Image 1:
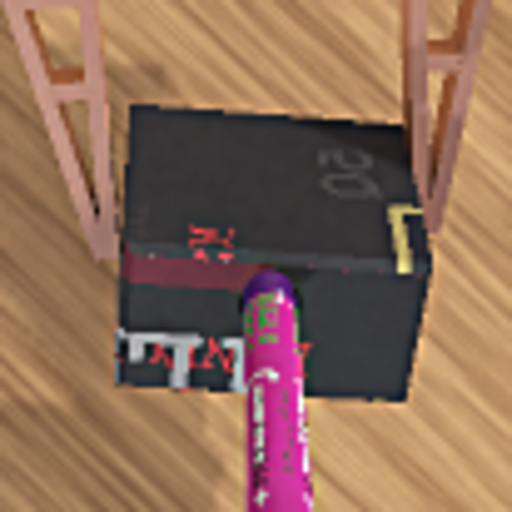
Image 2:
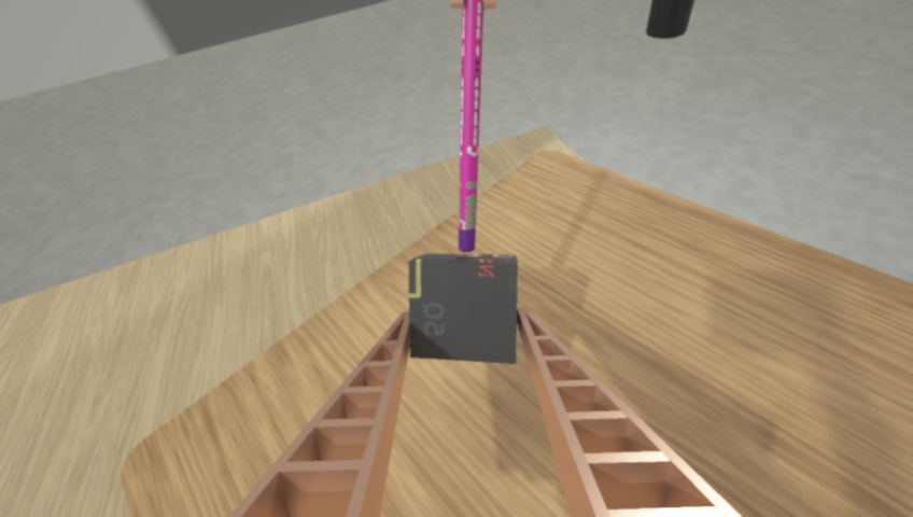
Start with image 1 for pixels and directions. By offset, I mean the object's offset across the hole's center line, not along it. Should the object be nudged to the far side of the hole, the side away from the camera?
Yes
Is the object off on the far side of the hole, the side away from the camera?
No
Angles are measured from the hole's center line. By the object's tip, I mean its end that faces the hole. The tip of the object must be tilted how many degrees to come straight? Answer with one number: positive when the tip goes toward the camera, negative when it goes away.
+15°
